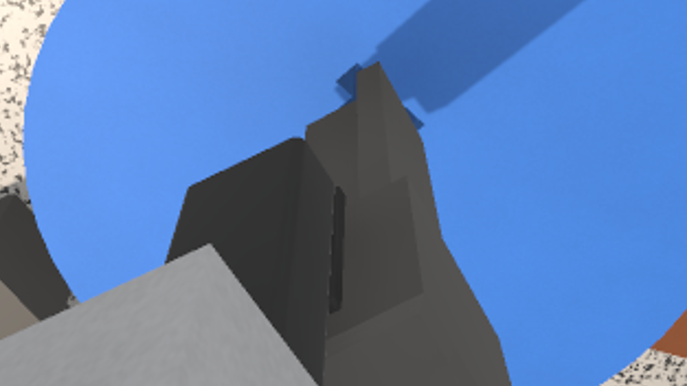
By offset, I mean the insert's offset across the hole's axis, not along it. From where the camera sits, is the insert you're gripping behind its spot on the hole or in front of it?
In front
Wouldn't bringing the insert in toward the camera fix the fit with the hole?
No
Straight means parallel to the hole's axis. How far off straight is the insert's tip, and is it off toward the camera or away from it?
12.0°, away from the camera
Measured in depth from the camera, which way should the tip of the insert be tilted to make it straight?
Toward the camera
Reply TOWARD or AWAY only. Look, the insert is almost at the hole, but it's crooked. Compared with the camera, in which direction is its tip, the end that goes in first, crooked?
AWAY
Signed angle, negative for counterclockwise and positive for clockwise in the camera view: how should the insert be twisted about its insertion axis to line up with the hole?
-16.2°
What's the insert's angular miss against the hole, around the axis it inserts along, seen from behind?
16.2 degrees clockwise
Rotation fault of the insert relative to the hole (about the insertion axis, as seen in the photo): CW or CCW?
CW
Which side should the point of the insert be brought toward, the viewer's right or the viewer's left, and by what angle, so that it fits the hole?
The viewer's right, 2.0°
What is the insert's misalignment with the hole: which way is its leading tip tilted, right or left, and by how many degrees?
Left, 2.0 degrees
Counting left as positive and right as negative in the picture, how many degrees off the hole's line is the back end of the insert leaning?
-2.0°
